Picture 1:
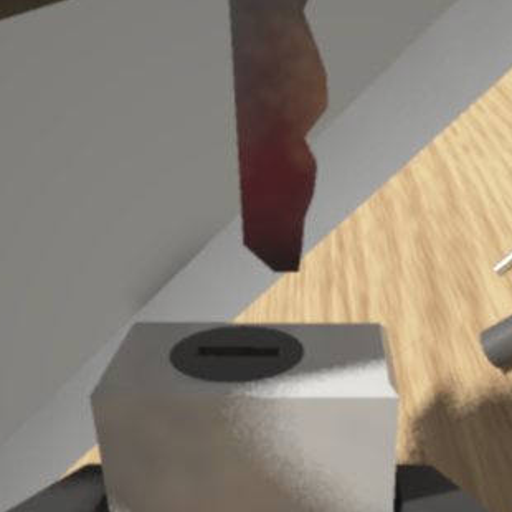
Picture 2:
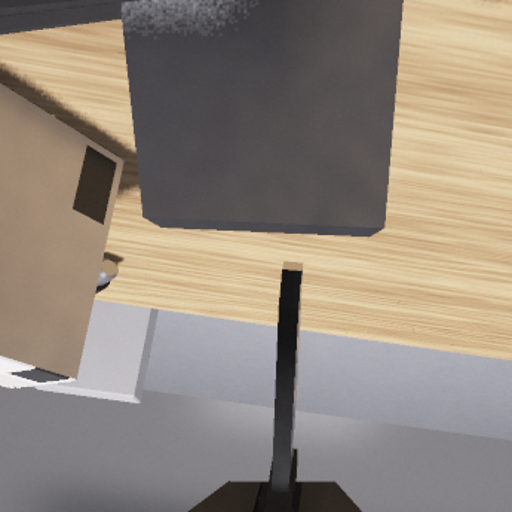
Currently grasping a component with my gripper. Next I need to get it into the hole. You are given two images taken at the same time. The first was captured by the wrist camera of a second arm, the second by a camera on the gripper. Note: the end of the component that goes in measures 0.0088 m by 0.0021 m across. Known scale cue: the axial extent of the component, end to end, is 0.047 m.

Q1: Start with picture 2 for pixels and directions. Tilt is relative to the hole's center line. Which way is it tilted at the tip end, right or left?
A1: right

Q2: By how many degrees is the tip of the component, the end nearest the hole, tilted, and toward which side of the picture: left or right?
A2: 2° to the right

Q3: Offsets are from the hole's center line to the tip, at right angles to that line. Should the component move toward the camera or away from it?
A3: toward

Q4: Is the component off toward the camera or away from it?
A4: away
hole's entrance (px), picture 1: (237,352)
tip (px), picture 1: (286,268)
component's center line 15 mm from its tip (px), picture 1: (282,119)
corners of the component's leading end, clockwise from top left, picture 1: (274,265), (299,265), (299,272), (274,272)
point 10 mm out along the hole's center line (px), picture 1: (231,264)
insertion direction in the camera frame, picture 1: [-0.01, 0.87, 0.49]
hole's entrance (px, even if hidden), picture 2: (271,192)
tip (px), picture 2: (292,265)
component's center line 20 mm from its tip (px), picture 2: (285,422)
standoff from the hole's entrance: 8.9 mm
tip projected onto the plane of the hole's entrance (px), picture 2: (293,180)
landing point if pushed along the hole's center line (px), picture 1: (288,345)

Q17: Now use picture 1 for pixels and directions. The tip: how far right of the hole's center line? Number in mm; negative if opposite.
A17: 5.7

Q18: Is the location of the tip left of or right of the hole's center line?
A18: right

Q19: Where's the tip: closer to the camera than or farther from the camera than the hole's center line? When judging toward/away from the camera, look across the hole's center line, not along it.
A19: farther
